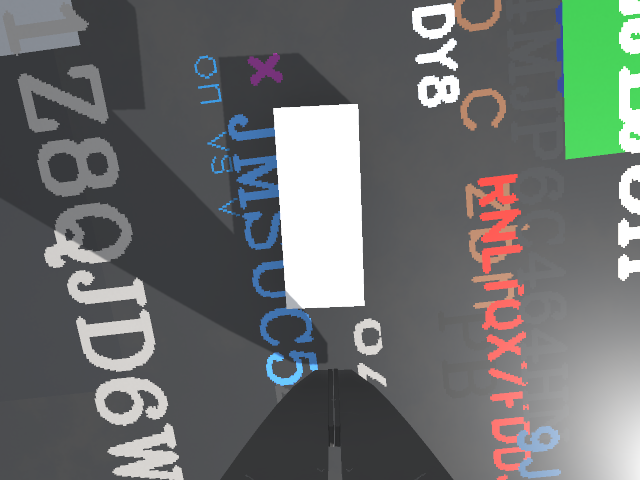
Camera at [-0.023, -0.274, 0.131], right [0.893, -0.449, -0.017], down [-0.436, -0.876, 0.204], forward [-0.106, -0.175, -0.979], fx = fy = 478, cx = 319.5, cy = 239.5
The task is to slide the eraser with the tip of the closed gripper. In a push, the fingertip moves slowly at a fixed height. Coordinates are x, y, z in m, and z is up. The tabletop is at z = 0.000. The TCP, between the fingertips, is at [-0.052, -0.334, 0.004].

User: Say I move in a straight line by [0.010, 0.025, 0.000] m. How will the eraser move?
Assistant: It slides along with almost no turn.
